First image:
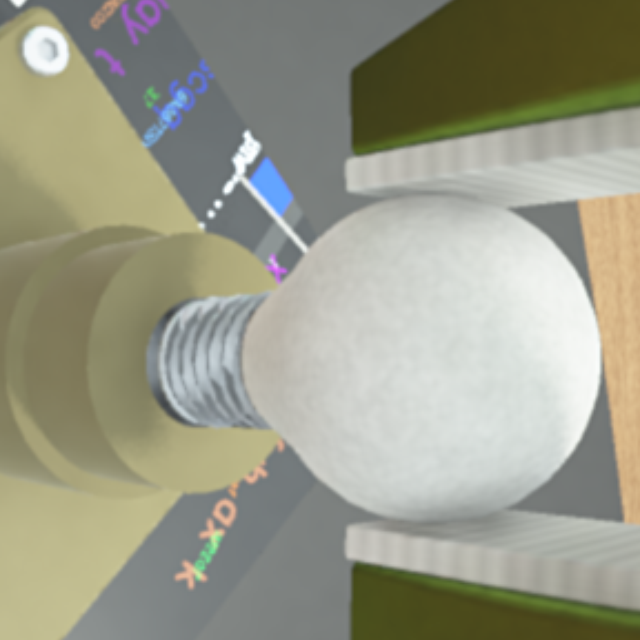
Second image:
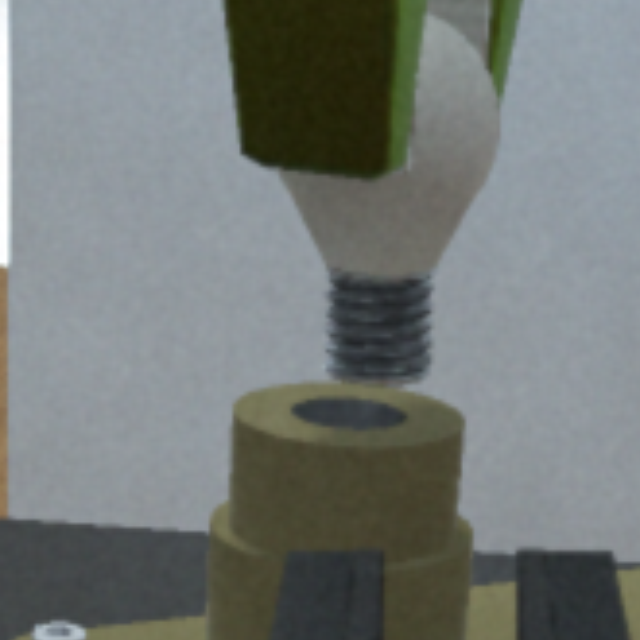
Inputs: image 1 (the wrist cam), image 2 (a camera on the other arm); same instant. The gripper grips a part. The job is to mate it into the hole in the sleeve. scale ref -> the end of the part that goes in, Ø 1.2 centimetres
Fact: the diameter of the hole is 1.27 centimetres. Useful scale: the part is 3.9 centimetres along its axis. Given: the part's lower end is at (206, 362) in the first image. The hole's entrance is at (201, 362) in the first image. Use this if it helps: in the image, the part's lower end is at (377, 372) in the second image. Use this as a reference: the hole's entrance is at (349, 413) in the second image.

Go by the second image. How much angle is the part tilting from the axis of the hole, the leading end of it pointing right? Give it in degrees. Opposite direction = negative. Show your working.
Leading end at (377, 372)
20 mm back along its center line: (382, 187)
If it were straight, that would be at (389, 187)
The difference has a component of 7.3 px left
At about 9.55 px/mm, that's 7.3 / 9.55 = 0.8 mm
Its back end leans asin(0.8 / 20) = 2° that way, so its leading end points right
Answer: 2
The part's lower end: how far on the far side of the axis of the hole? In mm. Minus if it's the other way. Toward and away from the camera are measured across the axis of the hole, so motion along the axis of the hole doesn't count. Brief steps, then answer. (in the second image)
The second image: leading end at (377, 372), hole at (349, 413)
The first image: leading end at (206, 362), hole at (201, 362)
Let g be the gap along the axis, d the offset away from the second image's camera, and s the offset to the right in the second image
s ≈ 2.8 mm
In the second image it looks 4.5 mm out along the axis: 0.96 g + 0.27 d = 4.5
In the first image it looks 0.0 mm across the axis (down is positive): 0.95 d + 0.3 s = 0.0
Solving: g = 4.9 mm, d = -0.9 mm
Answer: -0.9
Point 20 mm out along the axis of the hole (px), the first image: (345, 363)
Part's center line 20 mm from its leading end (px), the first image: (368, 359)
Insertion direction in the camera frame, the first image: [-0.66, 0.00, 0.75]
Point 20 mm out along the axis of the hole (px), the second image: (360, 231)
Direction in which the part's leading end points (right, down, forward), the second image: [-0.04, 0.94, 0.34]
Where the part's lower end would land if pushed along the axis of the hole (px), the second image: (374, 417)
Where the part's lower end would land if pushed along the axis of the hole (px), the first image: (175, 362)
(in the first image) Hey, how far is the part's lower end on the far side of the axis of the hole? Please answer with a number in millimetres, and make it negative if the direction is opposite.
-3.0
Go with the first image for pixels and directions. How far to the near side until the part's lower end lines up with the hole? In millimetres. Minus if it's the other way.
-3.0
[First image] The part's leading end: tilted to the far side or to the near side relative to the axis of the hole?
Near side
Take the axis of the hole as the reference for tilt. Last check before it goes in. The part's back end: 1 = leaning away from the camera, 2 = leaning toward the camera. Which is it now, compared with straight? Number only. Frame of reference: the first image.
1
